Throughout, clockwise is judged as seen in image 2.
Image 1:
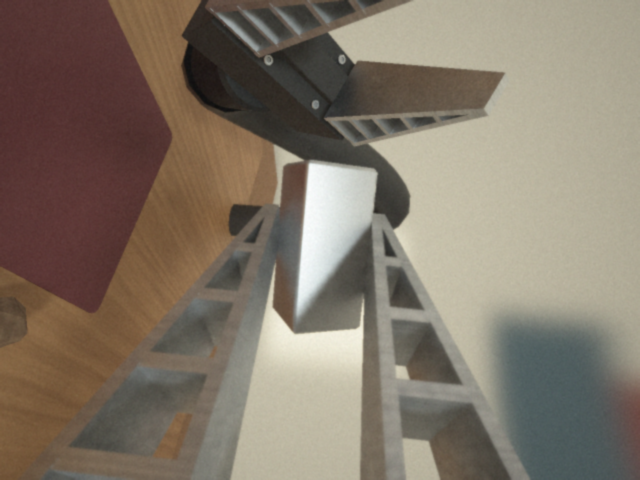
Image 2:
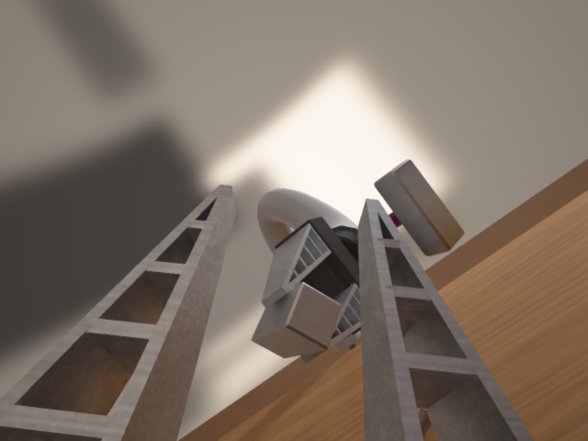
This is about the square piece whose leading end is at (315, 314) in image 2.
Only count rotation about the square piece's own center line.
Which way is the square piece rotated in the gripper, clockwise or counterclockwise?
counterclockwise
